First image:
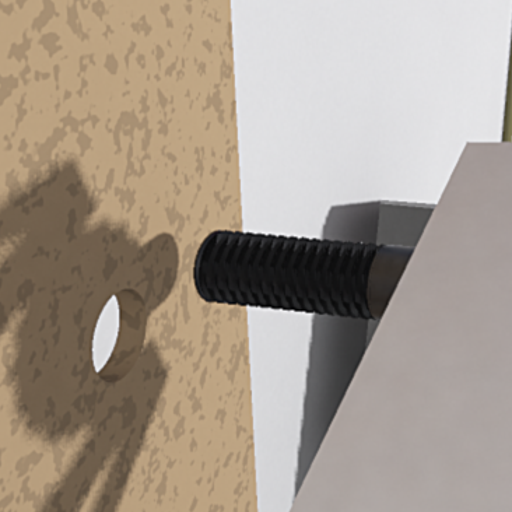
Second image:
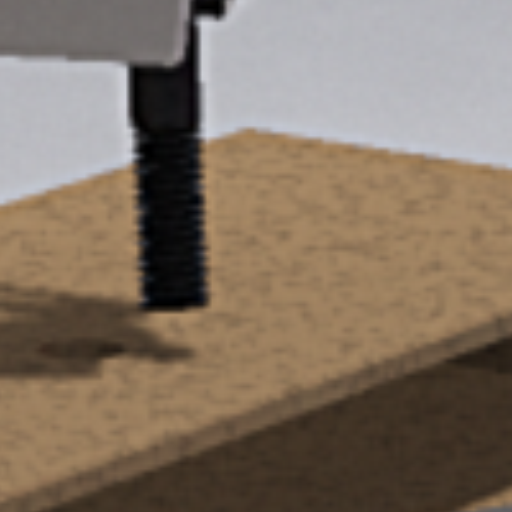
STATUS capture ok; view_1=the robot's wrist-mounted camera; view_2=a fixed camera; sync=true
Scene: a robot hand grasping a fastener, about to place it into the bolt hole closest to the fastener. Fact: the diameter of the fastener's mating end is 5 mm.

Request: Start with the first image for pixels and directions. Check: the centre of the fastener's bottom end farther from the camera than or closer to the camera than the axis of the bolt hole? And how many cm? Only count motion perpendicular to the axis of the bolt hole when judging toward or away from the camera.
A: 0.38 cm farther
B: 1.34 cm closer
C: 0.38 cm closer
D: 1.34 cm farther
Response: A
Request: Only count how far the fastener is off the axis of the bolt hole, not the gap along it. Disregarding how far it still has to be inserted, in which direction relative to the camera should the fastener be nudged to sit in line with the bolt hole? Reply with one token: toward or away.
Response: toward
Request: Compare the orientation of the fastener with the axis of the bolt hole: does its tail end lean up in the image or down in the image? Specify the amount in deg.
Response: 0°
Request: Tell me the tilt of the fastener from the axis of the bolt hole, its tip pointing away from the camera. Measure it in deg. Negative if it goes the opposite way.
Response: +6
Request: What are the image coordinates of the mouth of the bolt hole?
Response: [120, 335]
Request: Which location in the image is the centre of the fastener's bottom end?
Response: [213, 265]
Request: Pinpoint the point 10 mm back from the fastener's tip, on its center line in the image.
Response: [351, 279]
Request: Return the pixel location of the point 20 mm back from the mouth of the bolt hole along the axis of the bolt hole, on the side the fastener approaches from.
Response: [430, 369]
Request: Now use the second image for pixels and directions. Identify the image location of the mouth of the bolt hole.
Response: [81, 349]
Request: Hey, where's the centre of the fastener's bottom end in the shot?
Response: [174, 306]
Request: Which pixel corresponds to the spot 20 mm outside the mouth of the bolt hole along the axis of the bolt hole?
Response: [81, 57]
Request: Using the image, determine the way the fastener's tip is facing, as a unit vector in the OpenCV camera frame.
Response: [0.06, 0.99, 0.14]
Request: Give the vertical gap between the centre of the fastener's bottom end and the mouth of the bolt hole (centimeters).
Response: 0.33 cm
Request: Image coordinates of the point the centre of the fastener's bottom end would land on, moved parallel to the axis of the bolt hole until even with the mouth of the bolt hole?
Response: [174, 354]
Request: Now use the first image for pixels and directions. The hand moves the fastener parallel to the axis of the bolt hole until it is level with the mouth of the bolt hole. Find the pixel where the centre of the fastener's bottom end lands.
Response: [167, 260]
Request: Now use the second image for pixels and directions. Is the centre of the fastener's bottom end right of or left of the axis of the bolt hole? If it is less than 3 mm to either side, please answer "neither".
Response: Right
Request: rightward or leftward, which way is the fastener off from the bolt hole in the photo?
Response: rightward
